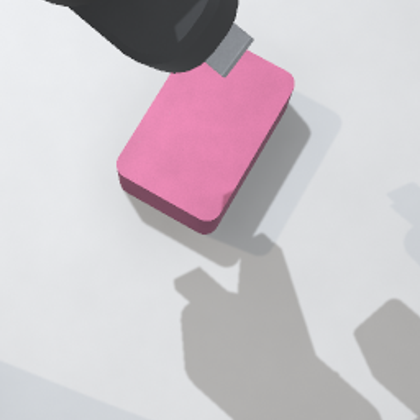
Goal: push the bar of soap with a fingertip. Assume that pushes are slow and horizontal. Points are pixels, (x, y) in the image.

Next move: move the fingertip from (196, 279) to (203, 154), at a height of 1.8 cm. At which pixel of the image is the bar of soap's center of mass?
(205, 133)

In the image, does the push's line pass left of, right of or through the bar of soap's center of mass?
Through it

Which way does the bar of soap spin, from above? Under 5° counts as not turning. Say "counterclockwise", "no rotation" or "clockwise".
no rotation
